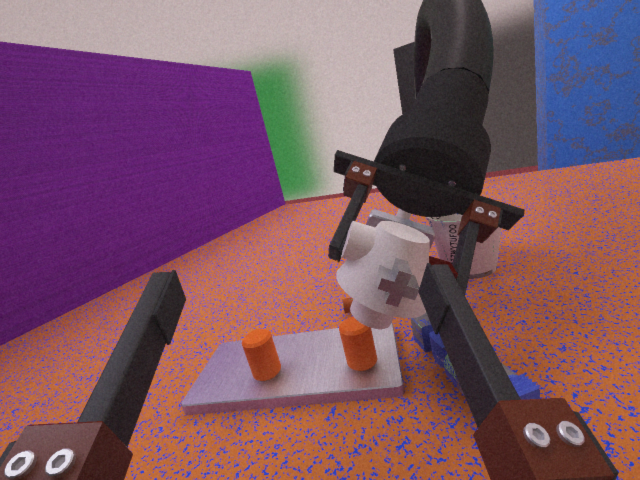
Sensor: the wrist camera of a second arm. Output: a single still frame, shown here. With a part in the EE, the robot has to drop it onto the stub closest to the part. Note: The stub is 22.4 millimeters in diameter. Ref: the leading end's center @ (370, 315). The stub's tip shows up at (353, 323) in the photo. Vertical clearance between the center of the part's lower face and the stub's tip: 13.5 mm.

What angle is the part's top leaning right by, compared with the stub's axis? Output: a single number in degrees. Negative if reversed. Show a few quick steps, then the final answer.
Leading end at (370, 315)
50 mm back along its center line: (398, 245)
If it were straight, that would be at (355, 242)
The difference has a component of 40.8 px right
At about 1.73 px/mm, that's 40.8 / 1.73 = 23.6 mm
Its top leans asin(23.6 / 50) = 28° that way, so its leading end points left
Answer: 28
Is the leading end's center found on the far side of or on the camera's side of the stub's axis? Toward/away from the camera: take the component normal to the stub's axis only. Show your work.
Leading end at (370, 315), stub at (353, 323)
Gap along the axis ≈ 13.5 mm
Pushed straight on, it lands at (374, 333)
Its miss has a component of 13.4 px towards the camera
Scale that way ≈ 0.85 px/mm
Offset = 13.4 / 0.85 = 15.8 mm
Answer: camera's side
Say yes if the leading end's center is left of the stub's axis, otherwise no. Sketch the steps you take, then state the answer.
Leading end at (370, 315), stub at (353, 323)
Gap along the axis ≈ 13.5 mm
Pushed straight on, it lands at (374, 333)
Its miss has a component of 17.8 px right
Scale that way ≈ 1.49 px/mm
Offset = 17.8 / 1.49 = 11.9 mm
Answer: no
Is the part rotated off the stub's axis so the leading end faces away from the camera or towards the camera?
away
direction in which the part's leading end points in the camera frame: [-0.26, 0.89, 0.37]
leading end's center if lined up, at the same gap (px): (350, 306)
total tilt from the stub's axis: 29°
